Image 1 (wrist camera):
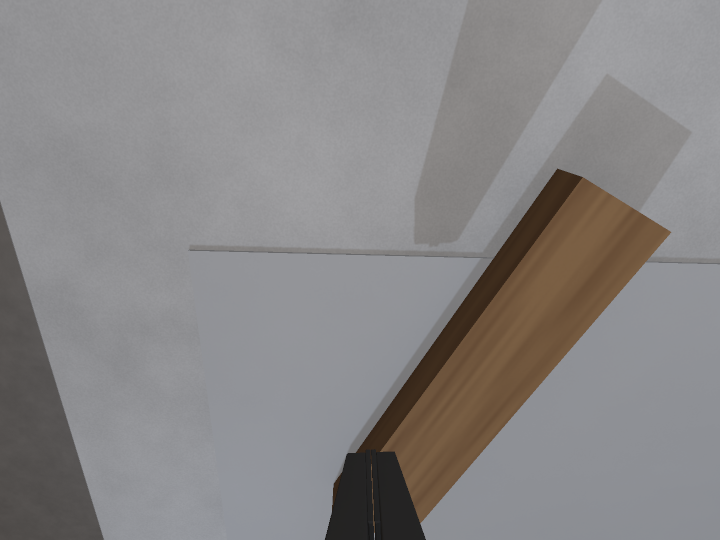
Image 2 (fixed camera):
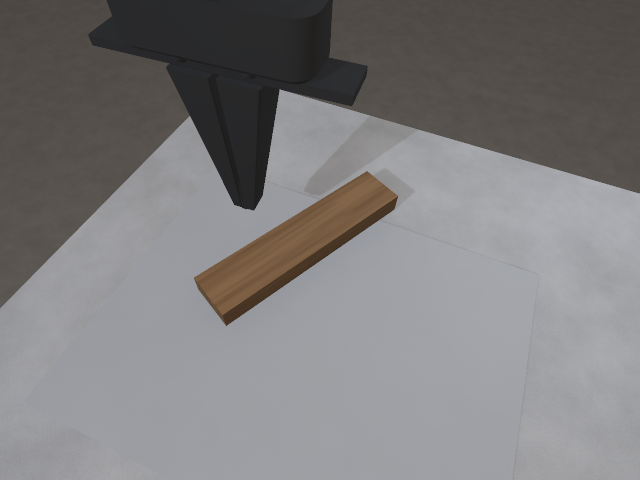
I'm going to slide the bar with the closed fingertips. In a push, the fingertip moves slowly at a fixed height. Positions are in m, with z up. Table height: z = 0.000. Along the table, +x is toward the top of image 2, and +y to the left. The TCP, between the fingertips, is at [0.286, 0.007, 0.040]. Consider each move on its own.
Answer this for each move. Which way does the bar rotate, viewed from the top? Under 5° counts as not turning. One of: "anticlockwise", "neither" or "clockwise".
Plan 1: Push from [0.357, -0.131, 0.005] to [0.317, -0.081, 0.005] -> neither
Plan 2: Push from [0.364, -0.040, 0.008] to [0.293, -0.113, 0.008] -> clockwise
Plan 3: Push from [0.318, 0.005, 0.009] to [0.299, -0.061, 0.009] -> clockwise
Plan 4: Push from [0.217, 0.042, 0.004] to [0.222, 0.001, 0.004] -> anticlockwise
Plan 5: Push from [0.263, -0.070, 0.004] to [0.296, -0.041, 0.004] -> anticlockwise
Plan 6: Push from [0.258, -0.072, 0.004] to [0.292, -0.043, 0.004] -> anticlockwise
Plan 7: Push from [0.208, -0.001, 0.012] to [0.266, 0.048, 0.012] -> clockwise
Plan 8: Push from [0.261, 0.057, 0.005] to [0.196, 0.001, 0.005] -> anticlockwise
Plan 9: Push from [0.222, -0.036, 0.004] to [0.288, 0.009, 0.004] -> clockwise
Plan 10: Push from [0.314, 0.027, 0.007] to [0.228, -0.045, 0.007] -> anticlockwise
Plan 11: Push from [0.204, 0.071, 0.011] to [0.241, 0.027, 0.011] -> neither
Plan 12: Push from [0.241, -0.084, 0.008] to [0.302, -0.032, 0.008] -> anticlockwise
